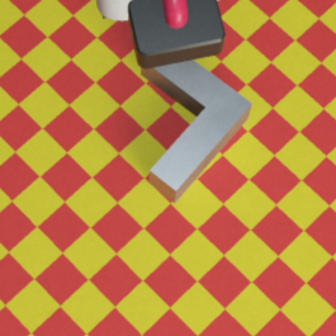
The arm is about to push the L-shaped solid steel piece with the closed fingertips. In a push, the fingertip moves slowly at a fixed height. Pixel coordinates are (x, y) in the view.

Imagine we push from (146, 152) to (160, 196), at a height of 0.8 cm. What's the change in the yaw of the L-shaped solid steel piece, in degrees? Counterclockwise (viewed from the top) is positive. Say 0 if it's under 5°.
14
